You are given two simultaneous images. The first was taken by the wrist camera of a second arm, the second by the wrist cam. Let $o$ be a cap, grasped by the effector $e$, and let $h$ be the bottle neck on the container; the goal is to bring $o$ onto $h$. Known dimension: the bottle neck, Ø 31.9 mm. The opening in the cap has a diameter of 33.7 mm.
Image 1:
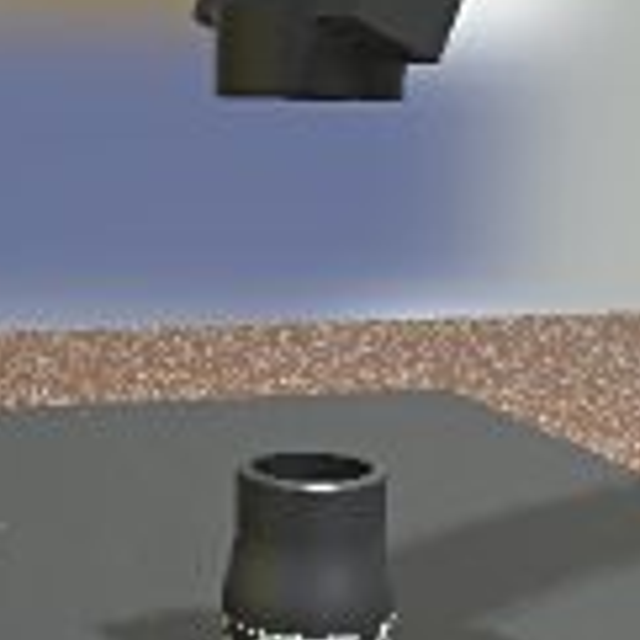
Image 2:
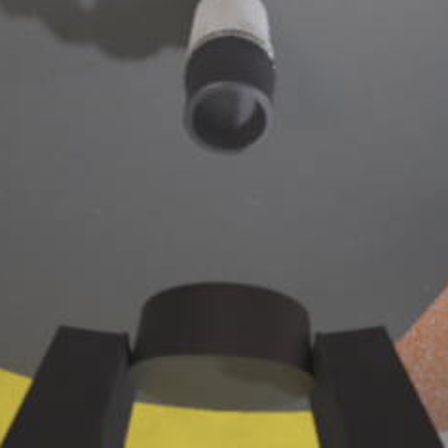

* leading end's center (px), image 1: [309, 98]
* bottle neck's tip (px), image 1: [312, 467]
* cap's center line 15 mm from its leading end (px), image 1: [311, 18]
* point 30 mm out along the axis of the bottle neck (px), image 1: [316, 324]
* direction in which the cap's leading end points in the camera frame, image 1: [-0.02, 0.97, 0.23]
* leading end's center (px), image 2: [225, 323]
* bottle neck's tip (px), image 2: [229, 121]
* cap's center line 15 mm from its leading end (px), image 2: [221, 381]
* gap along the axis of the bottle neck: 7.48 cm
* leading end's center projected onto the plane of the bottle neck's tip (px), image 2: [229, 129]
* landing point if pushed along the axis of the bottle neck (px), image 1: [298, 468]
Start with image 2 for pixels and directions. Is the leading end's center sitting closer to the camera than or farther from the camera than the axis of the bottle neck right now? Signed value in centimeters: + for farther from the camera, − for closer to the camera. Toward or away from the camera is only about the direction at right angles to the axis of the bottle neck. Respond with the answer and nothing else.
0.33
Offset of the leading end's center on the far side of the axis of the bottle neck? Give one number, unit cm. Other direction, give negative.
0.33
